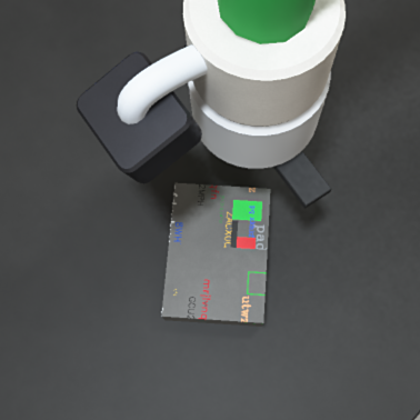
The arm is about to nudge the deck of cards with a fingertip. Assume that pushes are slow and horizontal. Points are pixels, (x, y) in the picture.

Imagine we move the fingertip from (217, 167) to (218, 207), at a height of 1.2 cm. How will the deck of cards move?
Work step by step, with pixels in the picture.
In the picture, it goes mostly down.
The center of mass is at (218, 254).
The push's line passes through the center of mass.
Pushing down, through the center of mass, slides it with almost no turn.
Answer: It slides along with almost no turn.
